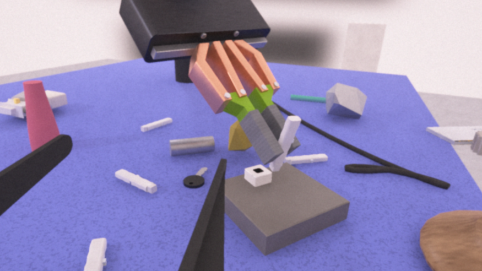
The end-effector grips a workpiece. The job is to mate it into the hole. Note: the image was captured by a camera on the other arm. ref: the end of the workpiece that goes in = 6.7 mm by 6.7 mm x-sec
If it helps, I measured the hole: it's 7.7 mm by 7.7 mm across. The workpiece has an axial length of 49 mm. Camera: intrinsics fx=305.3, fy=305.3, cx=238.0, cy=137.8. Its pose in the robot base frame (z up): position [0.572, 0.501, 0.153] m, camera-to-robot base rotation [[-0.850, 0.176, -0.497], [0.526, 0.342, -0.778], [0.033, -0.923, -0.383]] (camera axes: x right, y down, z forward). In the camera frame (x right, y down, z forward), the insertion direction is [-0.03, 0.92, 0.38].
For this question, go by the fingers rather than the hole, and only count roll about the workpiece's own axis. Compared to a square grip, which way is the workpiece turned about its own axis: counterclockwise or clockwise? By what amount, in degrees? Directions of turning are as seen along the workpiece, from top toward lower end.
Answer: Hard to tell from this view: probably between 40° clockwise and 15° counterclockwise. I'd look again from closer, or from another side.
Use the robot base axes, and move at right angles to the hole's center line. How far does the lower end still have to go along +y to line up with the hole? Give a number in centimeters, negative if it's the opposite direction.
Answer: -2.03
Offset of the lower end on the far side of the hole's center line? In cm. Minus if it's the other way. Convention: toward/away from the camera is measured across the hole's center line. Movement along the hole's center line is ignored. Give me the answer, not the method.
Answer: -1.57
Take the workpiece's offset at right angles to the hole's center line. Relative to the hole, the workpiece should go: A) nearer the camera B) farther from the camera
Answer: B
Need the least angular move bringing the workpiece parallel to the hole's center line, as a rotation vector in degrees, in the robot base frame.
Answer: [18, 2, 0]
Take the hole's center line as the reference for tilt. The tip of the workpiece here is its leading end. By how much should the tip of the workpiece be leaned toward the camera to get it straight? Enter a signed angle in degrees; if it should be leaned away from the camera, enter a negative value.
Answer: 14°
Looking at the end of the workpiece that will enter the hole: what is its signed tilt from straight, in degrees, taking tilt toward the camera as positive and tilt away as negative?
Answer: -14°
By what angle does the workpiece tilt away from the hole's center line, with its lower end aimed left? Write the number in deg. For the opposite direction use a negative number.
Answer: 13
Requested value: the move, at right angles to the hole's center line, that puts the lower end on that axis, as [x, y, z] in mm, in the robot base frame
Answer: [0.2, -20.3, 0.0]
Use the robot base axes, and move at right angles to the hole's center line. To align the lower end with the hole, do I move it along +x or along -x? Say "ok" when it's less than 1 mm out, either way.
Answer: ok
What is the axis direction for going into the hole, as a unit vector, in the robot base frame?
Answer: [0.00, 0.00, -1.00]
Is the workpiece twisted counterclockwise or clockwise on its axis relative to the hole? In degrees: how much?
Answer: Can't tell exactly from this view: probably between 42° clockwise and 13° counterclockwise. I'd look again from closer, or from another side.
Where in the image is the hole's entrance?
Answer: (258,170)
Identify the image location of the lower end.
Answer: (274,168)
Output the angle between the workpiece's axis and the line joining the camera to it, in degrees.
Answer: 50
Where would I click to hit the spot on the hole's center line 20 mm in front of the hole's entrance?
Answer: (259,149)
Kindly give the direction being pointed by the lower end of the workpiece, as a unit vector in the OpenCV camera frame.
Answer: [-0.22, 0.77, 0.60]
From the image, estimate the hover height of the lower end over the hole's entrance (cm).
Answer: 1.15
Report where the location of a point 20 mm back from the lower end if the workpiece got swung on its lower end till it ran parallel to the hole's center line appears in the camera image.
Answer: (276,145)
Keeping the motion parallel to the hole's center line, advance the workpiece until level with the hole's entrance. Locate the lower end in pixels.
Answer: (273,181)
